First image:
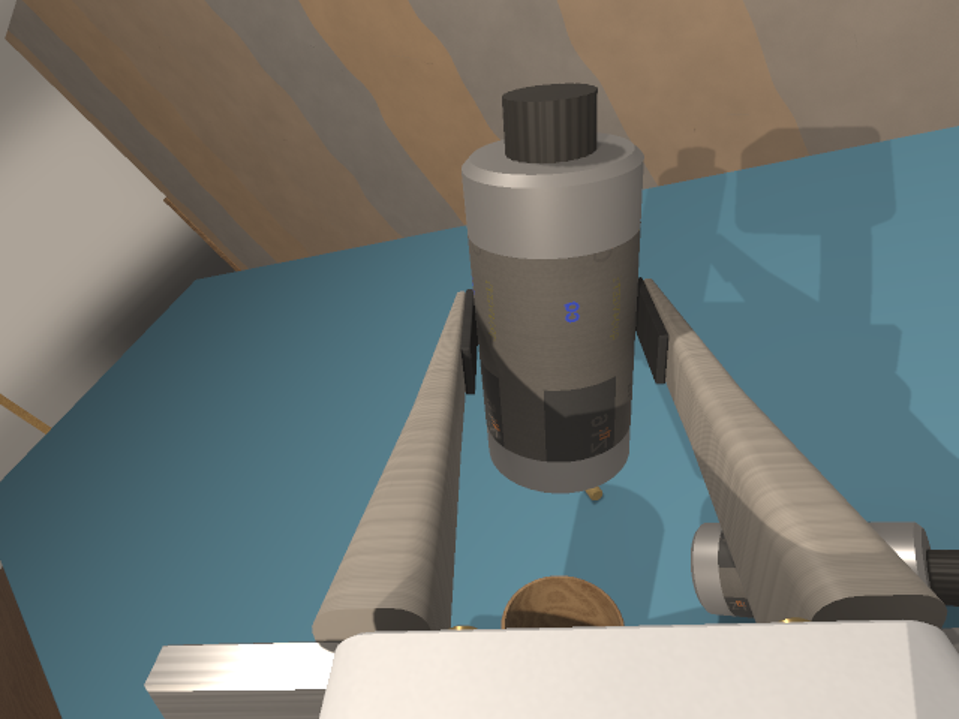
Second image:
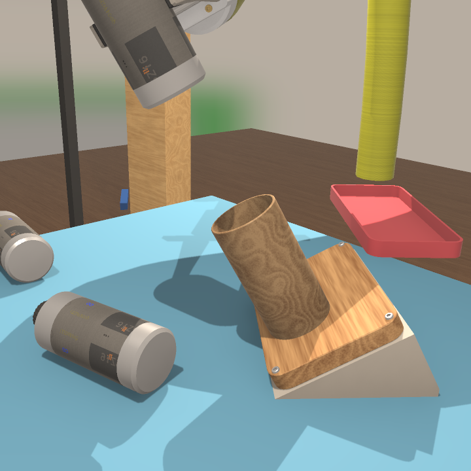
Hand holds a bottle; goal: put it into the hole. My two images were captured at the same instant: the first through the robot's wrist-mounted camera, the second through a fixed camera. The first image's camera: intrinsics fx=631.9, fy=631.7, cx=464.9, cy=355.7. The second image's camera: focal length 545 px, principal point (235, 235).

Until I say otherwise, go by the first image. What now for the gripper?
It's lined up and straight, so push it straight in.
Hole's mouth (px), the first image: (562, 625)
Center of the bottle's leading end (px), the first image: (558, 449)
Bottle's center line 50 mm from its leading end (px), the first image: (554, 292)
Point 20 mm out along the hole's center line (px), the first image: (561, 587)
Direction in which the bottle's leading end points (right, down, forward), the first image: [0.10, 0.85, 0.52]
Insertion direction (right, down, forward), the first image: [0.10, 0.85, 0.52]
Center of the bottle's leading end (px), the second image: (176, 93)
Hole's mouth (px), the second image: (242, 213)
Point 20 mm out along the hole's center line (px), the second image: (226, 184)
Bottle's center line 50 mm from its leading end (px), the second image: (128, 5)
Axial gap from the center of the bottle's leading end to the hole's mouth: 79.4 mm
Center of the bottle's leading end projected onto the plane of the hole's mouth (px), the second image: (241, 213)
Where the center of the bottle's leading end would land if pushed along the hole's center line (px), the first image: (562, 624)
